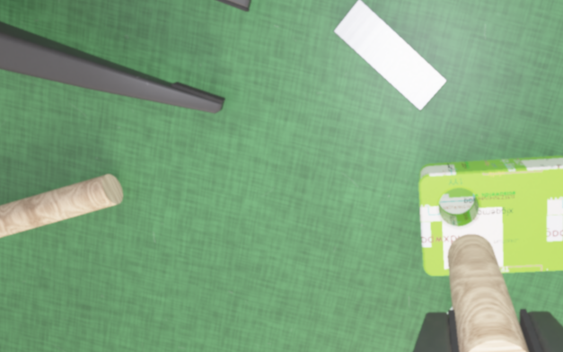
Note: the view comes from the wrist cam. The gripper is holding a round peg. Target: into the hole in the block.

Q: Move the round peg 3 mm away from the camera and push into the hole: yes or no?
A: Yes. It's already straight, so go ahead.
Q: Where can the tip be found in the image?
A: (470,255)
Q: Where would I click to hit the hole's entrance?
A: (458,207)
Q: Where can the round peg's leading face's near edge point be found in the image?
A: (466,234)
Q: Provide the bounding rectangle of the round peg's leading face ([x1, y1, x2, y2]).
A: [447, 233, 494, 277]
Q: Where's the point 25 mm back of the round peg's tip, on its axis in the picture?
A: (476,282)
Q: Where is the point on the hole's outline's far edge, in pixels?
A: (462,226)
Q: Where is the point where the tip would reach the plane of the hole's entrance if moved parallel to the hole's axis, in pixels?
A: (459,202)
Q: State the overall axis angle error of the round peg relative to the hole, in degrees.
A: 0
